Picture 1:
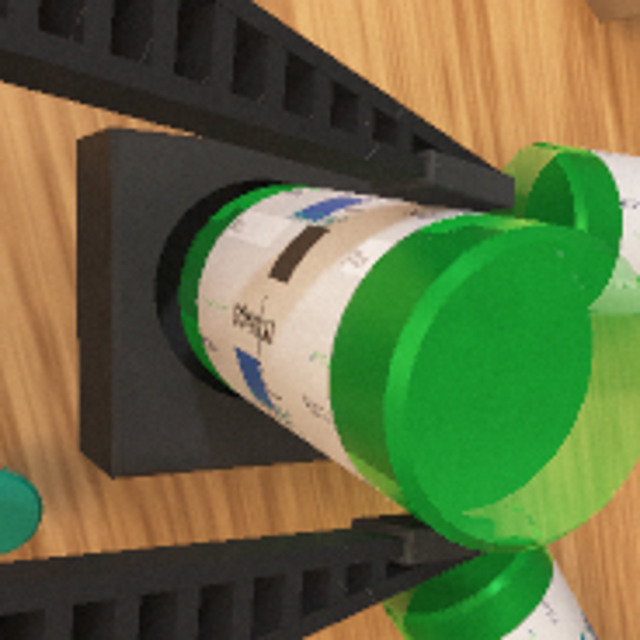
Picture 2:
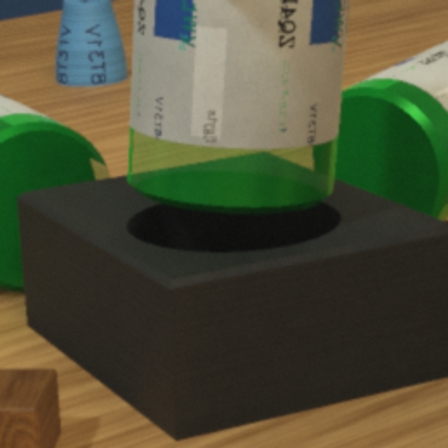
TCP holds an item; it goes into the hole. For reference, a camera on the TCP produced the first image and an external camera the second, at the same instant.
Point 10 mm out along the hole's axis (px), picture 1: [286, 294]
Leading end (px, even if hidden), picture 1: [287, 294]
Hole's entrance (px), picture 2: [233, 220]
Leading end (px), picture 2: [229, 191]
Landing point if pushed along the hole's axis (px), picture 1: [276, 292]
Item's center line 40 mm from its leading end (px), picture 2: [240, 16]

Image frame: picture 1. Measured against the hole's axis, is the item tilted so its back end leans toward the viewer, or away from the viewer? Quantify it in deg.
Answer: 0°

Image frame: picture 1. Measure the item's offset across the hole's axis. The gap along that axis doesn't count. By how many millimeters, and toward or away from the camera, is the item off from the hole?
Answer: 1.6 mm away from the camera.

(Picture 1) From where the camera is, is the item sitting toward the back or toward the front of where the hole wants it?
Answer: back
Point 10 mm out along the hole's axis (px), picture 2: [232, 178]

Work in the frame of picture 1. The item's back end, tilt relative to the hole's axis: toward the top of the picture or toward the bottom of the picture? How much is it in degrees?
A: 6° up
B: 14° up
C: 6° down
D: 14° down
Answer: C

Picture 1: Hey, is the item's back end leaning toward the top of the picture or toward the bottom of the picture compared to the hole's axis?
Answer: Down
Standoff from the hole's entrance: 6.8 mm
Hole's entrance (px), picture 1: [270, 292]
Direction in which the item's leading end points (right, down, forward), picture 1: [-0.57, -0.21, 0.79]
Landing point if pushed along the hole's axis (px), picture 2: [230, 219]
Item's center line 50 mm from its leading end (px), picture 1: [388, 334]

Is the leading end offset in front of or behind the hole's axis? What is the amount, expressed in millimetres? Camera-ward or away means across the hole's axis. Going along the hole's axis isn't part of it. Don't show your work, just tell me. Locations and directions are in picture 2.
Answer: Behind, 1.4 mm

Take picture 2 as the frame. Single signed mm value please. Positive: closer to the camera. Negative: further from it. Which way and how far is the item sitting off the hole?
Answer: -1.4
